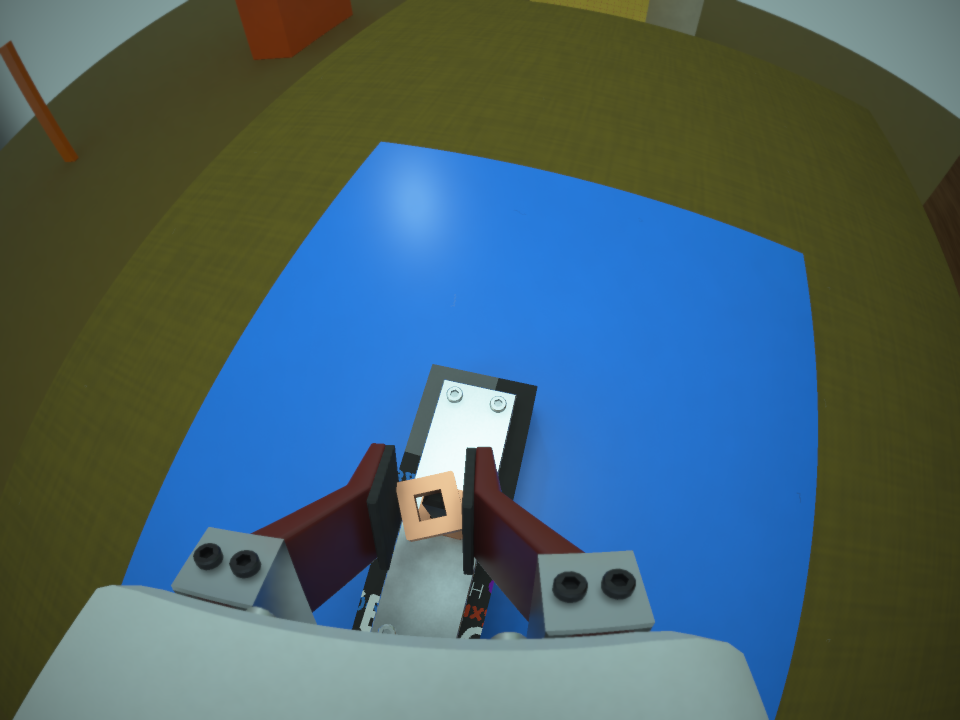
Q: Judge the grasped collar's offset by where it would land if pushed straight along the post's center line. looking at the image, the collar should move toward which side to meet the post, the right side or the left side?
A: the right side
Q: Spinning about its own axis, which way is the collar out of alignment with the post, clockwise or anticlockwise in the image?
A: It's out anticlockwise.
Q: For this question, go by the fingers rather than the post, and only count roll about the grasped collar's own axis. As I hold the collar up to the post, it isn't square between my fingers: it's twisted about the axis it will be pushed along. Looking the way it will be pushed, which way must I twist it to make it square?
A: Clockwise
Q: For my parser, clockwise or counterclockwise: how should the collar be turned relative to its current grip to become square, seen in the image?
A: clockwise
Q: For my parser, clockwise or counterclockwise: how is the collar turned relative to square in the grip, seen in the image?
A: counterclockwise
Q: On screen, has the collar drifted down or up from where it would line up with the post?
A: Down
